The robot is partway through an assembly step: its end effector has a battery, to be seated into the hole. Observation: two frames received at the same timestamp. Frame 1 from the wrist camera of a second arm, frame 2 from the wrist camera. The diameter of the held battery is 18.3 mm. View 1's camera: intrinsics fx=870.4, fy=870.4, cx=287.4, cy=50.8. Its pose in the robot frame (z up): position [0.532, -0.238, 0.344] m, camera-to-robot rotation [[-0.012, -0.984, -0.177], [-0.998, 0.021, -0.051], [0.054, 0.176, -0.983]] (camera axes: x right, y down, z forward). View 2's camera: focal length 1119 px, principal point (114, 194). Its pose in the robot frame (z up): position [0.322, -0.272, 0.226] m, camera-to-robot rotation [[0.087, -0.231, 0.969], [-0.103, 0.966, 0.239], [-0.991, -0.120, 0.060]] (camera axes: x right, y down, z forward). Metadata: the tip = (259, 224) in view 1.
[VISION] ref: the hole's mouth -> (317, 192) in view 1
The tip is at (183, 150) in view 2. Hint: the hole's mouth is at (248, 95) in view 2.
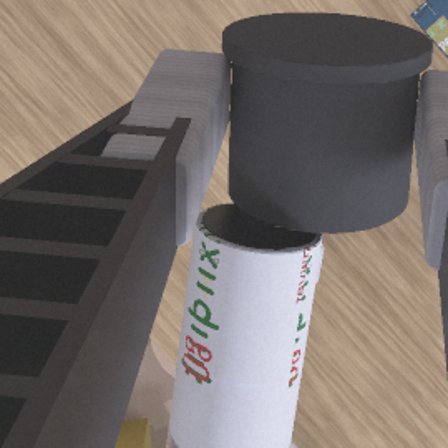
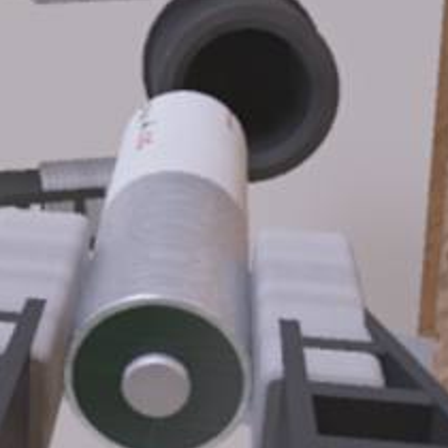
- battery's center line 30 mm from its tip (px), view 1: (232, 415)
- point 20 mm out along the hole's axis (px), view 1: (310, 309)
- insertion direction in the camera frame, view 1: [0.05, -0.96, -0.26]
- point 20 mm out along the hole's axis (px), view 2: (265, 127)
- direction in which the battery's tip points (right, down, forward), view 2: [0.10, -0.37, 0.92]
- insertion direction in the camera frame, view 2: [0.00, -0.29, 0.96]
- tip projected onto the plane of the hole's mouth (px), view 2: (183, 148)
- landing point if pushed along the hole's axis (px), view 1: (259, 216)
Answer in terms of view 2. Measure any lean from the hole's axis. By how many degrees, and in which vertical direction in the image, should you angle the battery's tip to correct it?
5.1° down
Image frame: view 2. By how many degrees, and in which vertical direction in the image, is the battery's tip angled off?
5.1° up
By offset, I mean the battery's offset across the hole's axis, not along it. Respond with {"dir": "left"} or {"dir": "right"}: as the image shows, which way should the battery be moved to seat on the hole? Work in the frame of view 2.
{"dir": "right"}
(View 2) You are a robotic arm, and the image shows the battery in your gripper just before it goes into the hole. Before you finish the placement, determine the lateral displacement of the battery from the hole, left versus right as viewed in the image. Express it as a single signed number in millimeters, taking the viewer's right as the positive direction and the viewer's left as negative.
-9.4 mm
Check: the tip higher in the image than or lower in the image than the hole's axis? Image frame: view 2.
lower
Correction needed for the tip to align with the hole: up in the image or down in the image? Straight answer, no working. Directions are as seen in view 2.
up
